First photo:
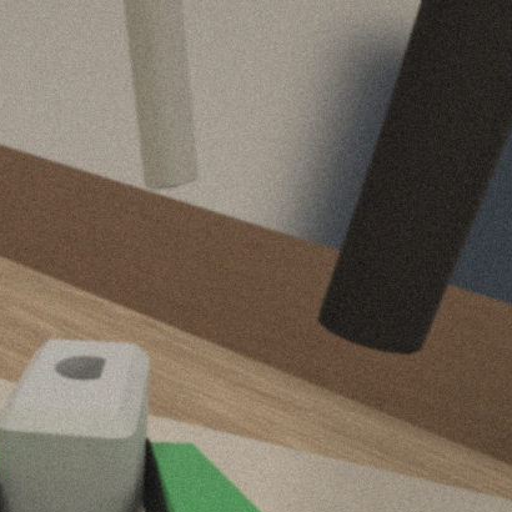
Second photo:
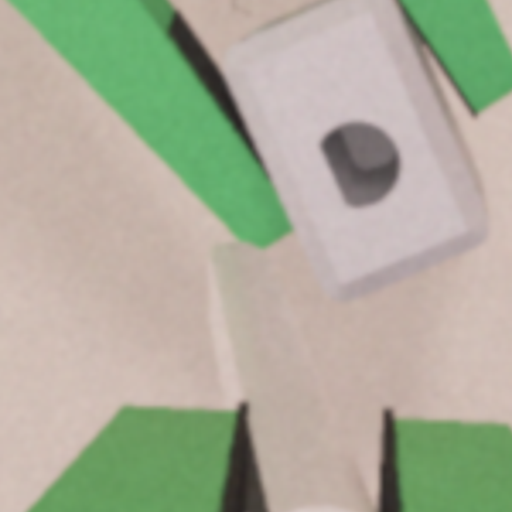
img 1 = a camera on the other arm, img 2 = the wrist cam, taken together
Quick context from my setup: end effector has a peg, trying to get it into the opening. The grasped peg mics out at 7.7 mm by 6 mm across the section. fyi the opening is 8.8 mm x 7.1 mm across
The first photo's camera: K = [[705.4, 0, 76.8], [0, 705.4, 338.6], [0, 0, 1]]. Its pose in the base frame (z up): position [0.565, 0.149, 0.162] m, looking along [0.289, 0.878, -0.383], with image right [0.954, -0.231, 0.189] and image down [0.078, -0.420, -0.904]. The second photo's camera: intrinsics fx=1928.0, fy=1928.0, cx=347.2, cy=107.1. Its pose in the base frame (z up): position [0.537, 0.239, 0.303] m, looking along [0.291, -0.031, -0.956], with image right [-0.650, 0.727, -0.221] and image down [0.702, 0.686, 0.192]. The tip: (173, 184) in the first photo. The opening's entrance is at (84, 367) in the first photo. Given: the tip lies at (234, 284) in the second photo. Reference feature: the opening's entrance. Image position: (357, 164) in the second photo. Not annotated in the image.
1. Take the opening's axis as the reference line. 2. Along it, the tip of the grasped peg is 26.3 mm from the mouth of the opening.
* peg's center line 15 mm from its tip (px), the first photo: (161, 65)
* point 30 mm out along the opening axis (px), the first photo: (83, 156)
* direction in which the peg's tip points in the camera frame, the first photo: [0.14, 0.94, 0.29]
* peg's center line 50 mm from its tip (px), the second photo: (275, 431)
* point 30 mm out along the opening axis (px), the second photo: (343, 213)
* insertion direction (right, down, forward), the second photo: [0.04, -0.11, 0.99]
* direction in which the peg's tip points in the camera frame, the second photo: [-0.11, -0.09, 0.99]
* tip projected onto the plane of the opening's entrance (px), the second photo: (260, 232)
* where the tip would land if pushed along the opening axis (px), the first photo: (166, 366)
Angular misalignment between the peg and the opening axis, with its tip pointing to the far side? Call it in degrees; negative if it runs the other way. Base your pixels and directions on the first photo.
-4
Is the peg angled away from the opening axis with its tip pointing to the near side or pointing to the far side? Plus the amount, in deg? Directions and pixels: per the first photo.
near side, 4 deg
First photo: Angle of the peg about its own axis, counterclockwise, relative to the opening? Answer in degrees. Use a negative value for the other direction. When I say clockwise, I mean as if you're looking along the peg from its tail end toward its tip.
-24
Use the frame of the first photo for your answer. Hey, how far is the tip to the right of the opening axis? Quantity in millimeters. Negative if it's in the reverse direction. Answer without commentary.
11.9
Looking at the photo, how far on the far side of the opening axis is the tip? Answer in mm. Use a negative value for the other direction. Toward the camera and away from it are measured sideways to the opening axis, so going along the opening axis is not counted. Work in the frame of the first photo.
1.2
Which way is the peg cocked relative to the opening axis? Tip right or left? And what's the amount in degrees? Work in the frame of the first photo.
right, 8 deg
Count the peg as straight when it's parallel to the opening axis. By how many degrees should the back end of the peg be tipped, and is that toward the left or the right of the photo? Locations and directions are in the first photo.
8°, toward the right.
